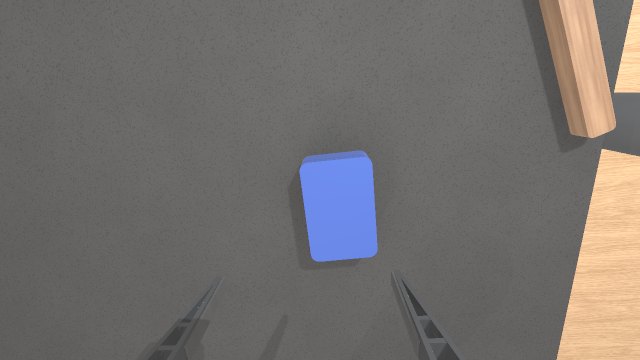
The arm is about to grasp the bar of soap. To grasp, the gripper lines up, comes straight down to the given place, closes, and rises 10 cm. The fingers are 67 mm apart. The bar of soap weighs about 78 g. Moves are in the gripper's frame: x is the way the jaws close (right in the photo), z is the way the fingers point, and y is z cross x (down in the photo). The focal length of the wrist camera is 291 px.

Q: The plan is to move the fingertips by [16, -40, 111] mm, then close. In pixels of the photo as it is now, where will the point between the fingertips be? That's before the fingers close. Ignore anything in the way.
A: [334, 137]

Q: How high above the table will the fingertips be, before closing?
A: 12 mm

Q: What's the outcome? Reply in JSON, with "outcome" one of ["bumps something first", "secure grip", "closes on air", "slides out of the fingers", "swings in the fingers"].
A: {"outcome": "closes on air"}
